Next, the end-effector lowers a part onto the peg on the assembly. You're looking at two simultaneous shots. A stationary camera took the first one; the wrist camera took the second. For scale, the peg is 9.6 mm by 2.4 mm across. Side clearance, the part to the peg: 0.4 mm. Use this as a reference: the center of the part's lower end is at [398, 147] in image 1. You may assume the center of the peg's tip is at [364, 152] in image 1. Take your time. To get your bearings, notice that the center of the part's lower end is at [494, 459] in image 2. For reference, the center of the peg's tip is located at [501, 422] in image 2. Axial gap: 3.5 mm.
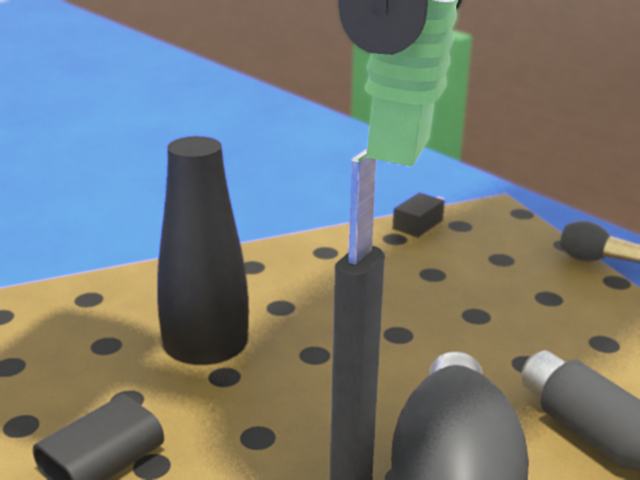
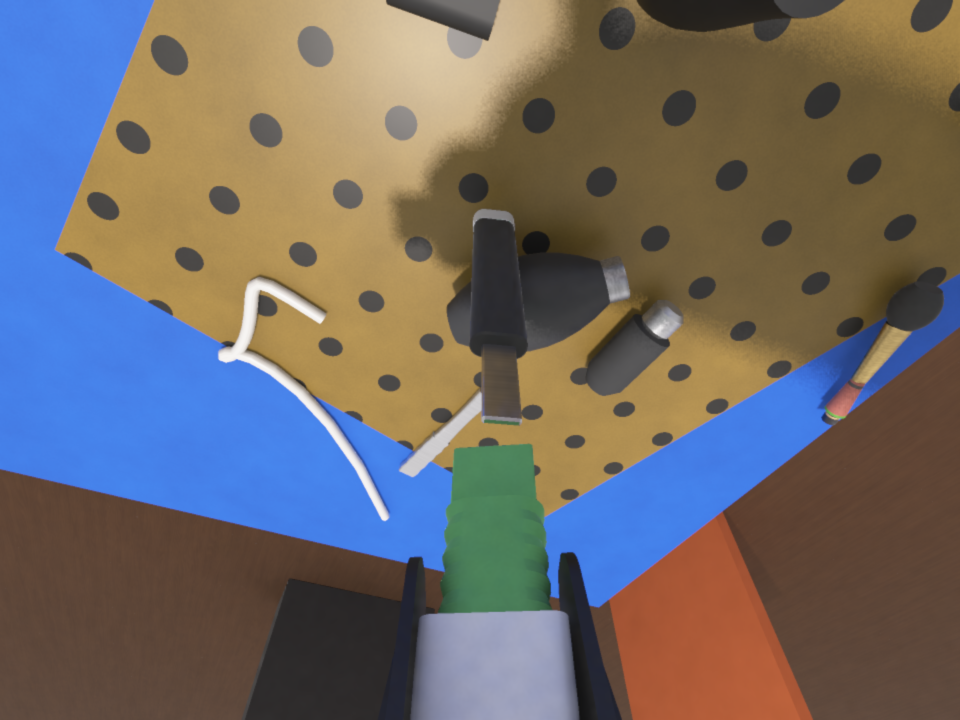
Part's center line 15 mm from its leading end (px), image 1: [406, 87]
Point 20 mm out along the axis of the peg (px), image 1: [367, 72]
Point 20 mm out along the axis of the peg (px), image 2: [504, 493]
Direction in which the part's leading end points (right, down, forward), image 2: [0.01, -0.68, 0.74]
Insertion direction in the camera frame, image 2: [0.00, -0.63, 0.78]
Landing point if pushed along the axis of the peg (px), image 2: [494, 448]
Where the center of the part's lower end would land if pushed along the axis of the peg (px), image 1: [397, 161]

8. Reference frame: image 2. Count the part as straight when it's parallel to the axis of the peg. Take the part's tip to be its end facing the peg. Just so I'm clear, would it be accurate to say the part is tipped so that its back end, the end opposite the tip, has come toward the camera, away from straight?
No

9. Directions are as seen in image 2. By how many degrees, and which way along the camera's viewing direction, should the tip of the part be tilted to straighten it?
3.7° away from the camera

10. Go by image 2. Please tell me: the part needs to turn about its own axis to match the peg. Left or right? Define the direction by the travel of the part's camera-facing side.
Right

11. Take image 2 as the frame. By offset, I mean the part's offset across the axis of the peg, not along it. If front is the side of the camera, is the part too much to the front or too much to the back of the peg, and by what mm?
Too much to the back, 9.0 mm.

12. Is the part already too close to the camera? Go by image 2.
No

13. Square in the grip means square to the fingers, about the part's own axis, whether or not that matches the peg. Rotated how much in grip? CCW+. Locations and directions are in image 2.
+5.7°

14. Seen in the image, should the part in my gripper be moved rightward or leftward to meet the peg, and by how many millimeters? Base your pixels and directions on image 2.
Rightward, 1.9 mm

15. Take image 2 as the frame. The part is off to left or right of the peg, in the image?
Left

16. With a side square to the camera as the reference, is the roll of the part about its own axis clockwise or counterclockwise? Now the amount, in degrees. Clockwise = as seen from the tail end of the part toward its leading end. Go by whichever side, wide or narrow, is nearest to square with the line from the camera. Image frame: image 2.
5.0° counterclockwise
